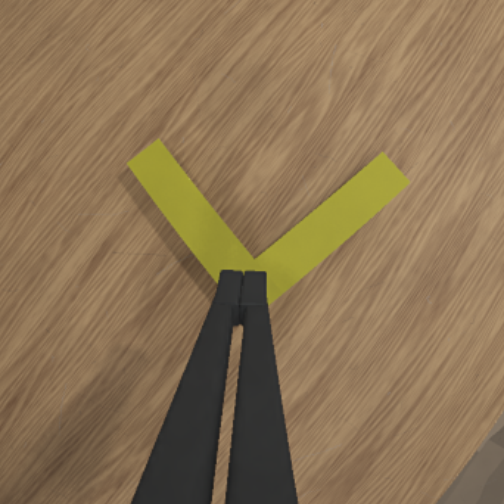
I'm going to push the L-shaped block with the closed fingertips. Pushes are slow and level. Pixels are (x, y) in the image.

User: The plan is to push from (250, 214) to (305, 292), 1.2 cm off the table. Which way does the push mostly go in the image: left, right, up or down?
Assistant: down

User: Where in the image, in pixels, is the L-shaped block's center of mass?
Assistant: (262, 226)

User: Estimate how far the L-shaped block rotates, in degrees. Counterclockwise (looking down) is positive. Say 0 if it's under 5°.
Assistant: 0
